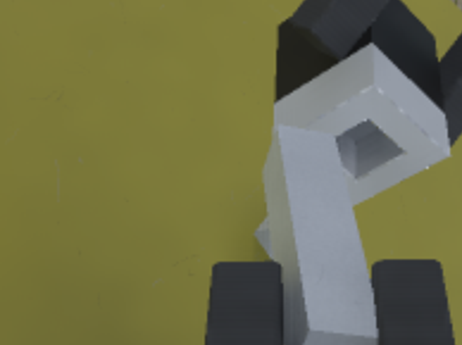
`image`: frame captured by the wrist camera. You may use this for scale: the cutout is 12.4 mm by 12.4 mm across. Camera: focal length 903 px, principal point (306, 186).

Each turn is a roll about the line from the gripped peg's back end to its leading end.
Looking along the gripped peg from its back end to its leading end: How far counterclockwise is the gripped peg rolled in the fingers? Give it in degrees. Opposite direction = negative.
-16
